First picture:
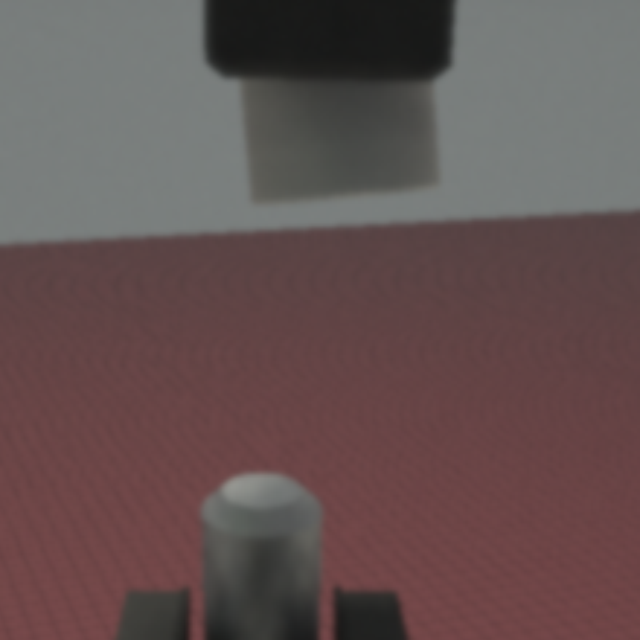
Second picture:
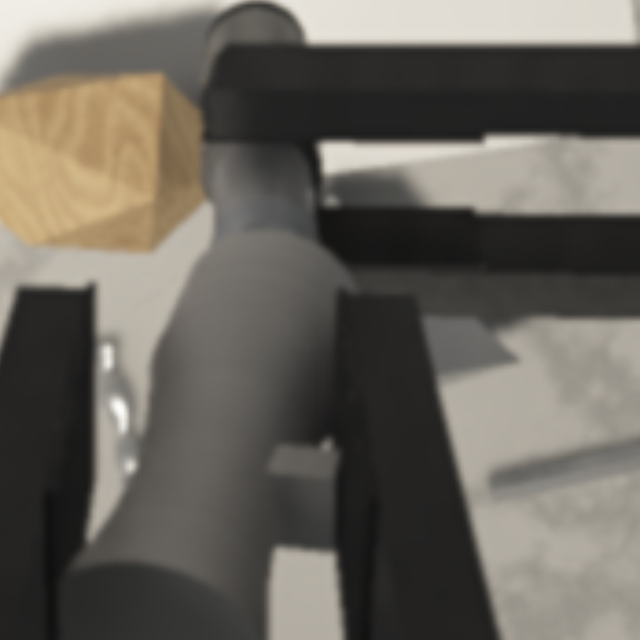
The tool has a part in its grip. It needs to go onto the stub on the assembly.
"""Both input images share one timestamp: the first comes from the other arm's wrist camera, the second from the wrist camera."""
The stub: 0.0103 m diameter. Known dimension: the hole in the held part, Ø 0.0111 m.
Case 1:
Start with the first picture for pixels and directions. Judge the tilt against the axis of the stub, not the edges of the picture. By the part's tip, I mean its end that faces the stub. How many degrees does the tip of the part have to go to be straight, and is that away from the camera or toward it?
12°, away from the camera
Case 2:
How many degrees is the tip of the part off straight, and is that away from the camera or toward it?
12°, toward the camera
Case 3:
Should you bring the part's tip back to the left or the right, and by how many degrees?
The left, 6°
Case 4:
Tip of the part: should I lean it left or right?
Left.
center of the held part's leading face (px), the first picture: (345,196)
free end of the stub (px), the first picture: (261,490)
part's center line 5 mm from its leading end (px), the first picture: (340,130)
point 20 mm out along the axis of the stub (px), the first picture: (261,260)
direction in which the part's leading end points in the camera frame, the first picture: [0.10, 0.98, 0.19]
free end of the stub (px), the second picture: (265,253)
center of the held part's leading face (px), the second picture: (272,307)
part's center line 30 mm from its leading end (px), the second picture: (187,552)
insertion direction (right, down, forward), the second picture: [0.00, -0.31, 0.95]
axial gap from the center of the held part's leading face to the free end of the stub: 25.1 mm
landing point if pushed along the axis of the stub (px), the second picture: (267,190)
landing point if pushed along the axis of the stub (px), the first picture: (338,491)
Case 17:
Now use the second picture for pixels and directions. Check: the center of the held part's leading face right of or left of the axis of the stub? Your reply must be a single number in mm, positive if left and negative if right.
-0.4
